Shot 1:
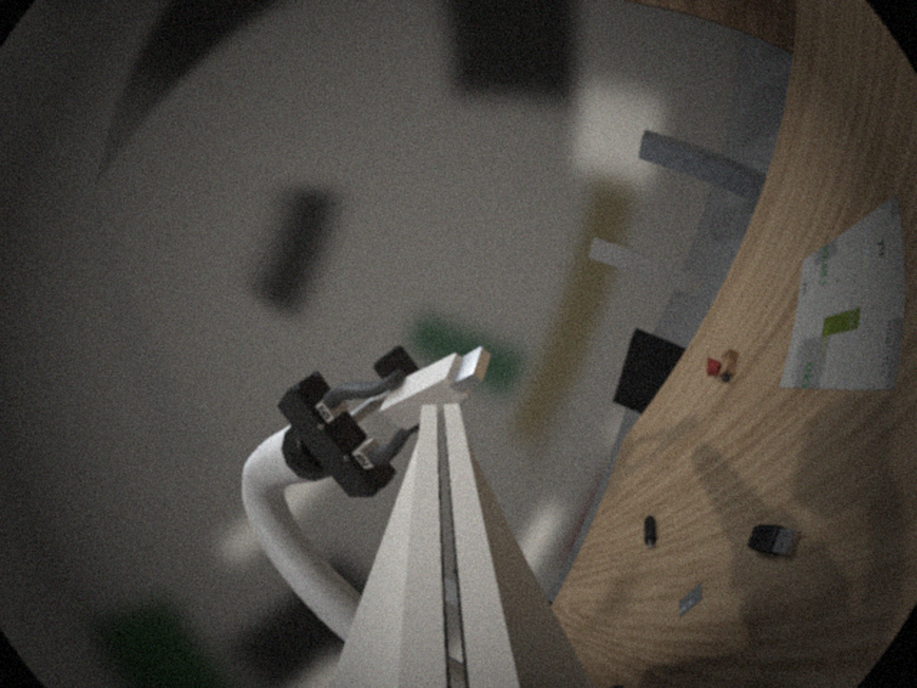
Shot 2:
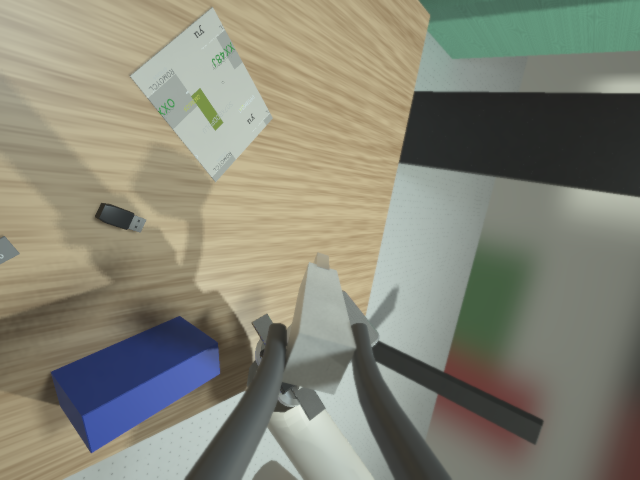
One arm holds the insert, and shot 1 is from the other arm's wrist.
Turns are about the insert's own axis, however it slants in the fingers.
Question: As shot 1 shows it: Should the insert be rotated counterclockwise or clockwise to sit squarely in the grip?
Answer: clockwise

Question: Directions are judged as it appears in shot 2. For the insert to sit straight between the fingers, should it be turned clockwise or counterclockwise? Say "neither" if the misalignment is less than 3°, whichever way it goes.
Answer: counterclockwise

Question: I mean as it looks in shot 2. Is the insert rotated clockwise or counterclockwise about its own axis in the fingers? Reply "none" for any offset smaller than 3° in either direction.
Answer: clockwise
